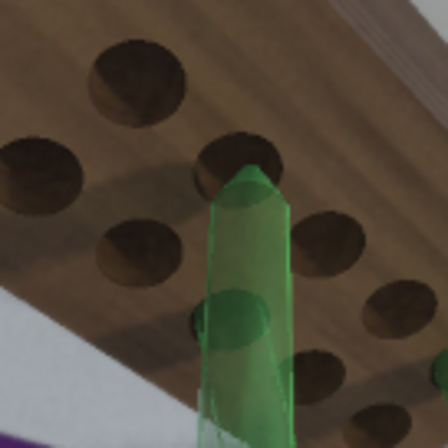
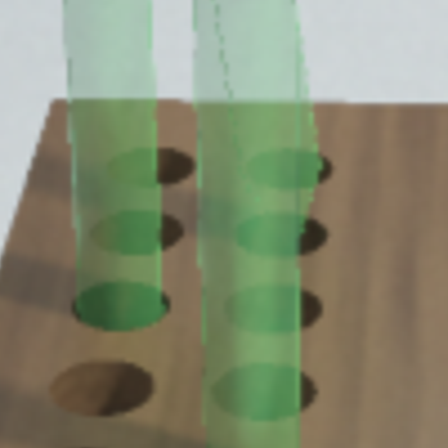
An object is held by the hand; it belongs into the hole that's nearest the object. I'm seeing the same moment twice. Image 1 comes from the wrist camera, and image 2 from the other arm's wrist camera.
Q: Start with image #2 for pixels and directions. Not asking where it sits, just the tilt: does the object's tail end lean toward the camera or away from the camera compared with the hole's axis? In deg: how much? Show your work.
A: If it were straight, the object would be seen about 61° from end-on
It's seen about 68° from end-on
Its tail end leans 68 - 61 = 7° away from the camera, so its tip points toward the camera
Answer: away, 7°
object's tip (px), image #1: (251, 172)
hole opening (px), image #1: (238, 171)
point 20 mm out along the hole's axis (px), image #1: (269, 289)
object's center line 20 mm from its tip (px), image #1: (248, 293)
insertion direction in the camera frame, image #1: [-0.21, -0.70, 0.68]
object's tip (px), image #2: (290, 236)
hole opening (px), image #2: (281, 235)
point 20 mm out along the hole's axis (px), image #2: (279, 59)
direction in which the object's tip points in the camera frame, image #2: [0.15, 0.94, 0.32]
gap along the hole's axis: 0.3 mm
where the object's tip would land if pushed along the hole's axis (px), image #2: (290, 239)
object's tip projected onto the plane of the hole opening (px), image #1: (250, 170)
